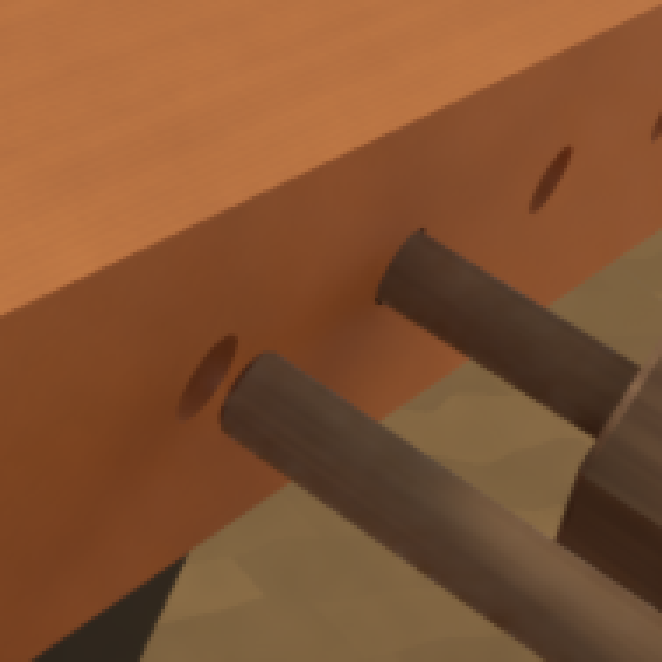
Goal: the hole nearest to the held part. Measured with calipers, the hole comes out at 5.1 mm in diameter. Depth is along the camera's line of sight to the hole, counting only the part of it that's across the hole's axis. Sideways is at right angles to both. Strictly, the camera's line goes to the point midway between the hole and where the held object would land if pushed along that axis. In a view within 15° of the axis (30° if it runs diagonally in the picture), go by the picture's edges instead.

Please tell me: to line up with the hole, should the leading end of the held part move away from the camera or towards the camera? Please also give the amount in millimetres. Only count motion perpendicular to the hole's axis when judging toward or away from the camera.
1 mm away

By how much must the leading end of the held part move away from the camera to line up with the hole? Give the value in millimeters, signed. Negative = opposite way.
1

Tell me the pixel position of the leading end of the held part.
(243, 388)

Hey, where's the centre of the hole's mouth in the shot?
(207, 378)

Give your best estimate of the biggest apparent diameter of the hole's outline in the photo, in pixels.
103

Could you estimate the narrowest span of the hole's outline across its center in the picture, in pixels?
29

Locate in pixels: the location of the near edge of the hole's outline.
(195, 369)

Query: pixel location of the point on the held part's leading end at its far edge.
(253, 395)

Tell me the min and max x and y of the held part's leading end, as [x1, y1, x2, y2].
[214, 347, 270, 428]

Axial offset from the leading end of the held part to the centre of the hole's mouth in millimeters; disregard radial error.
2 mm

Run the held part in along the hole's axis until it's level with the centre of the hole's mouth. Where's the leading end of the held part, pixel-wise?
(207, 363)
